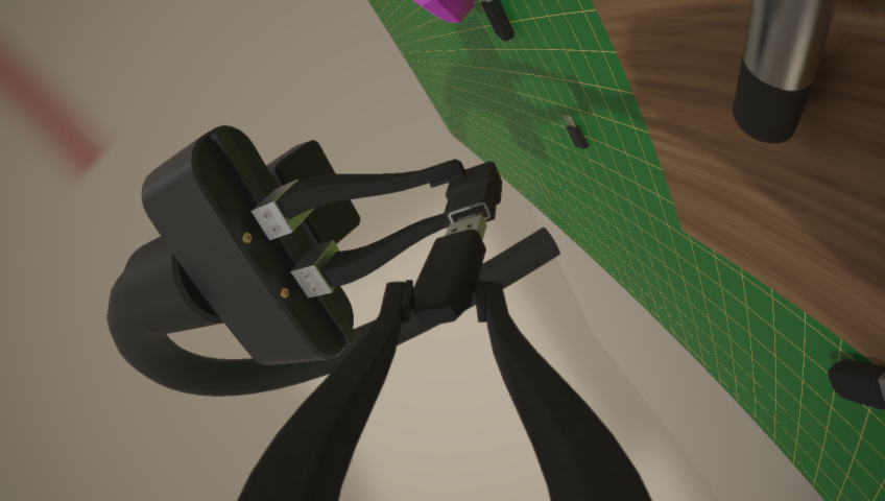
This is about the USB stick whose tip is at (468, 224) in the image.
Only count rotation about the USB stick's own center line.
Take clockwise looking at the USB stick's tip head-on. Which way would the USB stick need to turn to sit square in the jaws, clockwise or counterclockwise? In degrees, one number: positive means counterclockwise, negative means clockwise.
26
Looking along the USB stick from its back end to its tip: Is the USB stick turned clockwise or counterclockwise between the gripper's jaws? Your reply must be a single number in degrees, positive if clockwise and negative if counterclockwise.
-26
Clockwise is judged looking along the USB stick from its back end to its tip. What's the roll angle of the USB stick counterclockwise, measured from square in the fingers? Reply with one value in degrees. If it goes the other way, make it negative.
26
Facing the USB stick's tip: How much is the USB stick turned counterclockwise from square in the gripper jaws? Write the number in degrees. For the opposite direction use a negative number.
-26
